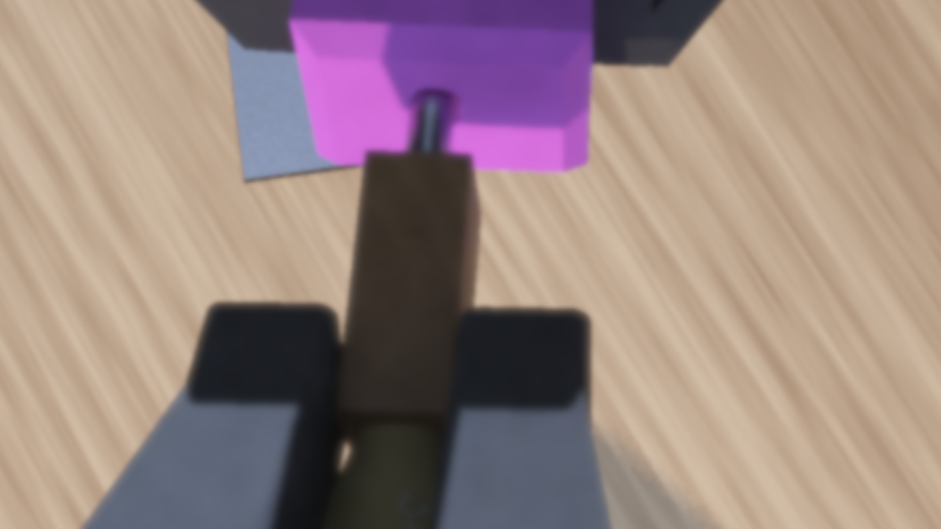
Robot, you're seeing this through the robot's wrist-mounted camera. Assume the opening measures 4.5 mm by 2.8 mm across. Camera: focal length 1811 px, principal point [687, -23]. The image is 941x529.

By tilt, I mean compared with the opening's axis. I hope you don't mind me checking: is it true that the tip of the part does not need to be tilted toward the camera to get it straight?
Yes

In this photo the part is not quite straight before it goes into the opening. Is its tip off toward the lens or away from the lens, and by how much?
Toward the lens, 5.0°

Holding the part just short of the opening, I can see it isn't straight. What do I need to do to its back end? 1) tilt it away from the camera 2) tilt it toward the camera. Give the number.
2

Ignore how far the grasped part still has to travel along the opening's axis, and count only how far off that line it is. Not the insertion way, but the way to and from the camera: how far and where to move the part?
3 mm farther from the camera

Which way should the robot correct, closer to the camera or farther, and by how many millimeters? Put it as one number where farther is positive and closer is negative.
+3 mm

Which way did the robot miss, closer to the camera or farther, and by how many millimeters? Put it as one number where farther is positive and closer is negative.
-3 mm
